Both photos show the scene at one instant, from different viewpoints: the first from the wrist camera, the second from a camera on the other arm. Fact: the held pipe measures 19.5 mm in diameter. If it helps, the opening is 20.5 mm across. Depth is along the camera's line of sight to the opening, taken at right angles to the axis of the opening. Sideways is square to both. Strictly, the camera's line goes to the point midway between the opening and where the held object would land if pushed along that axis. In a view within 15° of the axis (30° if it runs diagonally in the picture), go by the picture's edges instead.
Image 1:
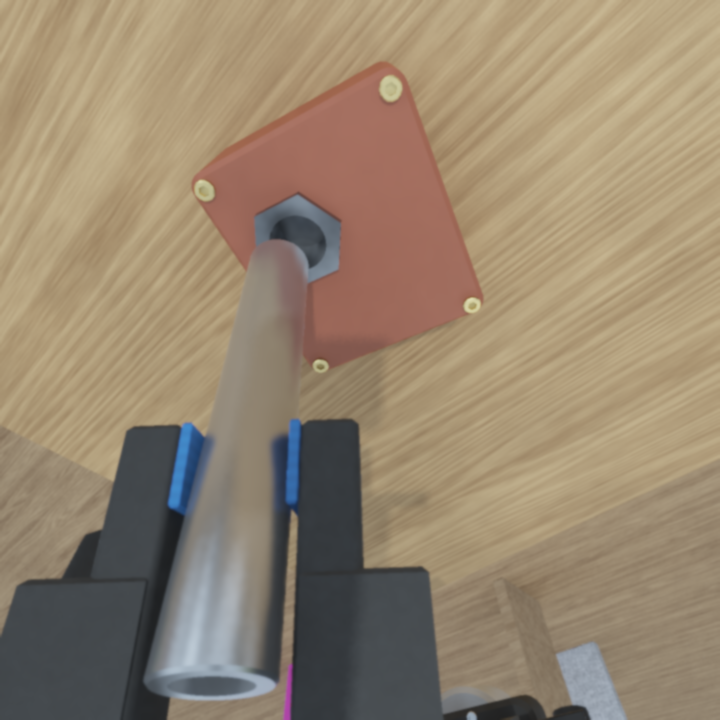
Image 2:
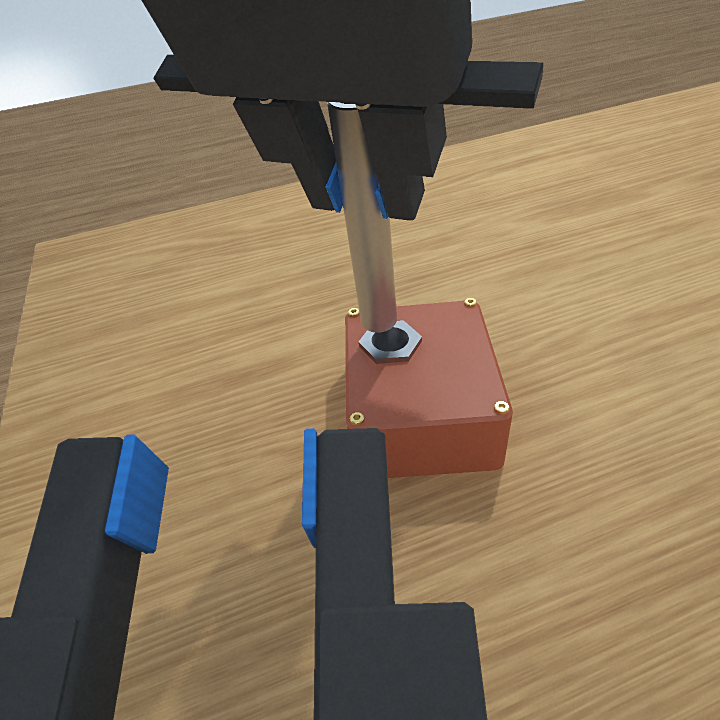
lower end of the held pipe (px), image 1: (279, 265)
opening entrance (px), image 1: (297, 244)
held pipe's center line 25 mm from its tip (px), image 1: (272, 310)
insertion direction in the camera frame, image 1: [-0.01, -0.59, 0.81]
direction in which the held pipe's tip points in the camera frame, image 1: [-0.05, -0.69, 0.73]
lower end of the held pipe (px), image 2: (378, 318)
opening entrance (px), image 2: (390, 339)
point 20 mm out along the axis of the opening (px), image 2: (388, 310)
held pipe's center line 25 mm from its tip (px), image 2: (374, 283)
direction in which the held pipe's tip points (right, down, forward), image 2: [0.11, 0.63, 0.77]
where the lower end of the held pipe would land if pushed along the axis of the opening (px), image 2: (380, 339)
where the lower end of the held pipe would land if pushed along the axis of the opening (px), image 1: (284, 249)
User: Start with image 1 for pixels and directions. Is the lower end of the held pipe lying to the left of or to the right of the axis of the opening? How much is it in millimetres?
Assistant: 4 mm left
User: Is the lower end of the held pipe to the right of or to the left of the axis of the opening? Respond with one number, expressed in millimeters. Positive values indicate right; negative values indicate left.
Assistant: -4
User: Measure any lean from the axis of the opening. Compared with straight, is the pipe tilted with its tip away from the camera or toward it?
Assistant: It's tilted with its tip toward the camera.
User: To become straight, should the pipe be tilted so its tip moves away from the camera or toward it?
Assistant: It should be tilted so its tip moves away from the camera.
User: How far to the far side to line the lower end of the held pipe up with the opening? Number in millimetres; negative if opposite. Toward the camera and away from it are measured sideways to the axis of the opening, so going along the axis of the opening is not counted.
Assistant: -4
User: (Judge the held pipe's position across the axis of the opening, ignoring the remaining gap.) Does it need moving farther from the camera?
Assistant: No.
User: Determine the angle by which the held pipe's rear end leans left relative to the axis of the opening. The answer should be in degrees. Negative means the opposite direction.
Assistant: -4.5
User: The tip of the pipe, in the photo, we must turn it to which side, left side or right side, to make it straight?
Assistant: right
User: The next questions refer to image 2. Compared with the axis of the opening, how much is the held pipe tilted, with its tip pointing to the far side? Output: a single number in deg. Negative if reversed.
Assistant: +7.6
